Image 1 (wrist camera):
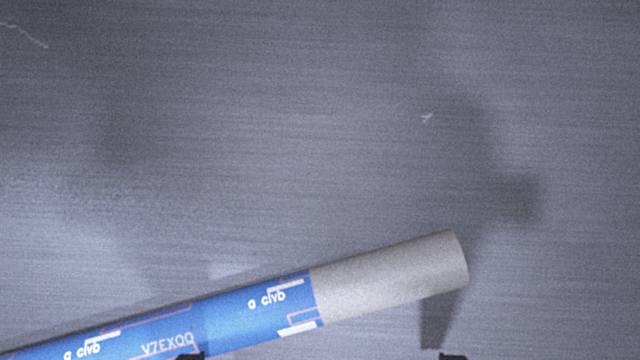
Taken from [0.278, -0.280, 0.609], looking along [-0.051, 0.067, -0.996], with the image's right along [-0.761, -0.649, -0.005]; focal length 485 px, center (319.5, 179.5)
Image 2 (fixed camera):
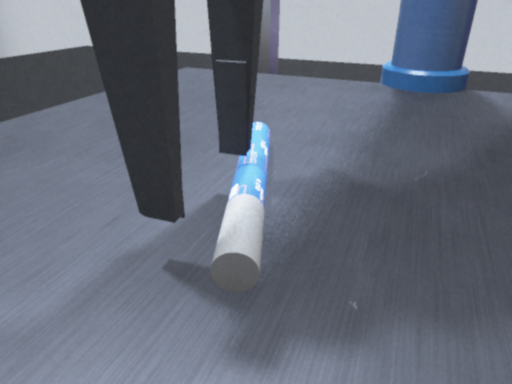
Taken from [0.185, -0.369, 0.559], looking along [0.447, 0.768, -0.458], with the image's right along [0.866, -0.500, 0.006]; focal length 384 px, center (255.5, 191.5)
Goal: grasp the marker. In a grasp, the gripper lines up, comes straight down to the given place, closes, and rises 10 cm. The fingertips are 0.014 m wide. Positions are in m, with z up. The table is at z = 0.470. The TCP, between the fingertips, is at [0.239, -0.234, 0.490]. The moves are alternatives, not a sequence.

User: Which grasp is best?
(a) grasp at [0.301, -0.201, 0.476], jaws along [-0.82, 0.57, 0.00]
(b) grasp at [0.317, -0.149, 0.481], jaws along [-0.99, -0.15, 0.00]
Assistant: (a)

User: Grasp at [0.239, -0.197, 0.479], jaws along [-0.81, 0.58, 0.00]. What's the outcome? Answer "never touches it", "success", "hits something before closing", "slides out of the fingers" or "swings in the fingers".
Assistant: hits something before closing

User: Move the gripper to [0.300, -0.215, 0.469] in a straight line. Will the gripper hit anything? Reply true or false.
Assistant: true
